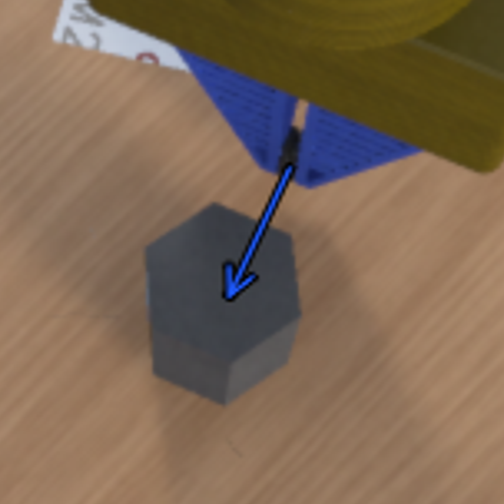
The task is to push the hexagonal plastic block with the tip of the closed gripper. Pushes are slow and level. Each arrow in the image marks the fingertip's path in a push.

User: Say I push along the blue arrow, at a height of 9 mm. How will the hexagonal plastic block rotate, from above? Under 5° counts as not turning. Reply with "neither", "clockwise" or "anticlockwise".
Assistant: neither

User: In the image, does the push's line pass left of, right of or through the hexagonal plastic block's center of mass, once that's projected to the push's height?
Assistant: Through it

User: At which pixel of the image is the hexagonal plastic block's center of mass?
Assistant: [219, 308]

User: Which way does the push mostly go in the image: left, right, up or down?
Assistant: down
